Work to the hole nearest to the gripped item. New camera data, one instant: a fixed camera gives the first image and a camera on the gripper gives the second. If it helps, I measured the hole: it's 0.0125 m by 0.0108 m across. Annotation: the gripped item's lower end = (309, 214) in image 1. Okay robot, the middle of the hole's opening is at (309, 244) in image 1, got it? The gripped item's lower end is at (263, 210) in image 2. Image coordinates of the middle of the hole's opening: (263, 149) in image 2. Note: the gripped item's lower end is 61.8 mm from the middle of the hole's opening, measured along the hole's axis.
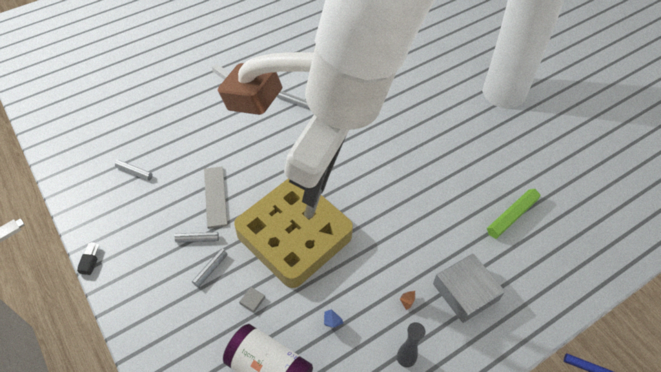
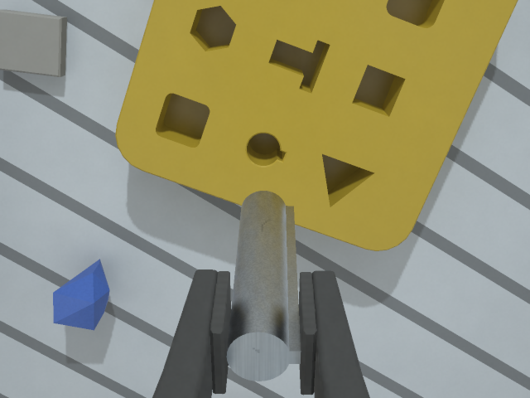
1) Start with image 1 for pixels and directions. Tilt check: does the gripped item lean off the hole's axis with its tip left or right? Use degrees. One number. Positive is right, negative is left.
-9
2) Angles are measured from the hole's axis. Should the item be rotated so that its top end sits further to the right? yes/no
no
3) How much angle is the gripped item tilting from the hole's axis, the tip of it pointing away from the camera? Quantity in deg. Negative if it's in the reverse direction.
5
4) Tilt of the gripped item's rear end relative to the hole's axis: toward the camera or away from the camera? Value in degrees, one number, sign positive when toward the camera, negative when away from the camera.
5
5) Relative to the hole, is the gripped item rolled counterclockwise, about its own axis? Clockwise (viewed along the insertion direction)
Yes
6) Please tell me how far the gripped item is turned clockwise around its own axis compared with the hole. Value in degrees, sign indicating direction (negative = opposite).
-20
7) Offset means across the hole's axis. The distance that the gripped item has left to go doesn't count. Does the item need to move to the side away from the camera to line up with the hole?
No
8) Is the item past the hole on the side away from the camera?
Yes
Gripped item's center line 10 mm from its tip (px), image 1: (310, 209)
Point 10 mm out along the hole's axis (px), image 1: (309, 239)
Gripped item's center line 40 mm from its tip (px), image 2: (259, 321)
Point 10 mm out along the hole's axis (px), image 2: (262, 157)
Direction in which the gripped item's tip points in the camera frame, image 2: [0.01, -0.47, 0.88]
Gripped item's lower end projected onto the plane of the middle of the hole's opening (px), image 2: (267, 148)
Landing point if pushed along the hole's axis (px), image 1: (310, 243)
